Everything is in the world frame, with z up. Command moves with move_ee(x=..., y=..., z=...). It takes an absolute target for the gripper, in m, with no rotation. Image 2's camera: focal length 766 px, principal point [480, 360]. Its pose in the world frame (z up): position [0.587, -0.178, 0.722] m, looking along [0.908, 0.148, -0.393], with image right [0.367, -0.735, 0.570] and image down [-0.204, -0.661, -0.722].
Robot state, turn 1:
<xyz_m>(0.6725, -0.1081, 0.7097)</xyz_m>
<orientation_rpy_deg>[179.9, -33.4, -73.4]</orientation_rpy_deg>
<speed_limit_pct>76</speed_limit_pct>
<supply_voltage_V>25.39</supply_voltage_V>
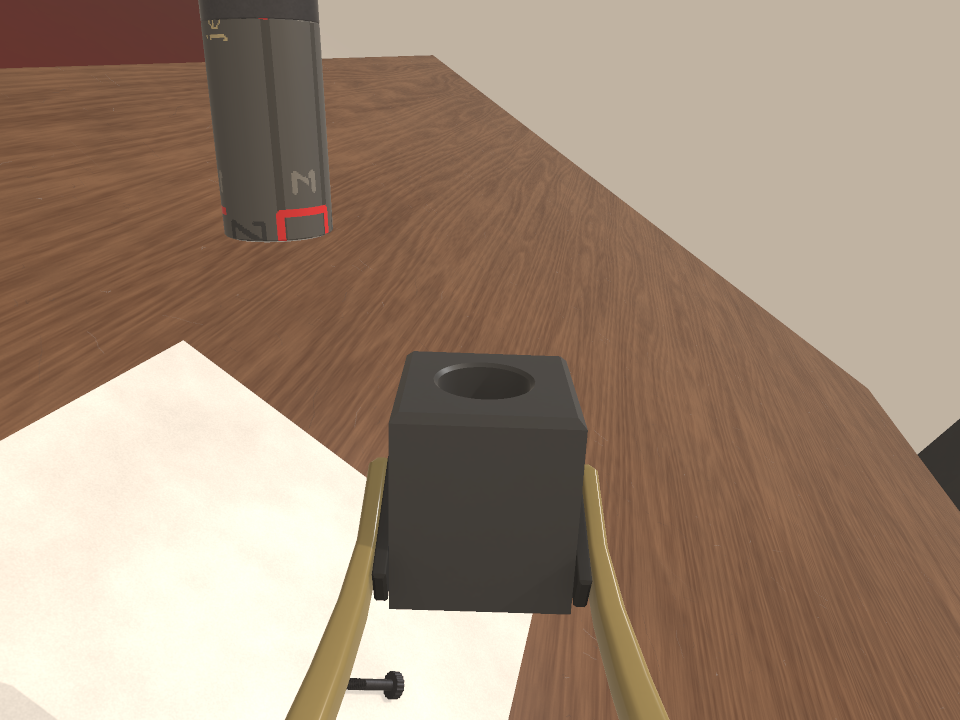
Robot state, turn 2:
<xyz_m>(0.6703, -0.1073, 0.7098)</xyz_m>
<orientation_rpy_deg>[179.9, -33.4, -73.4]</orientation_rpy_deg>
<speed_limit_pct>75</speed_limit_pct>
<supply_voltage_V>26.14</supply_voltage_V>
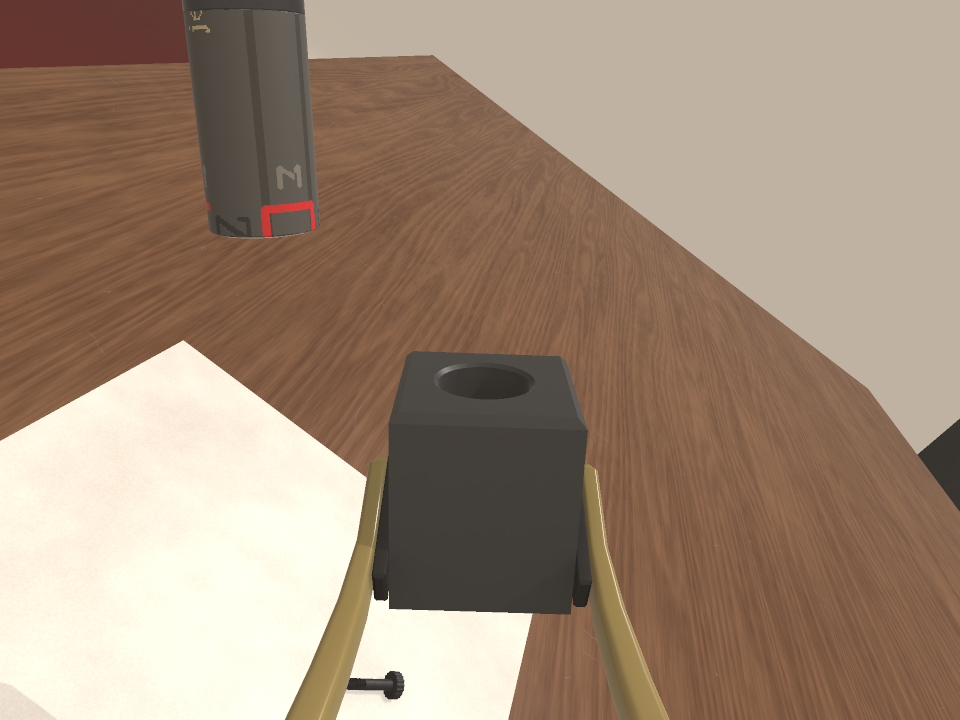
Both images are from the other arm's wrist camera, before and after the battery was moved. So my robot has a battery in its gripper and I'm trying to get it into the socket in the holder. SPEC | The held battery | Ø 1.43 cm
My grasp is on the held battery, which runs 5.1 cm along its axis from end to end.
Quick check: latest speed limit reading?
75%
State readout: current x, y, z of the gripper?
(0.6703, -0.1073, 0.7098)
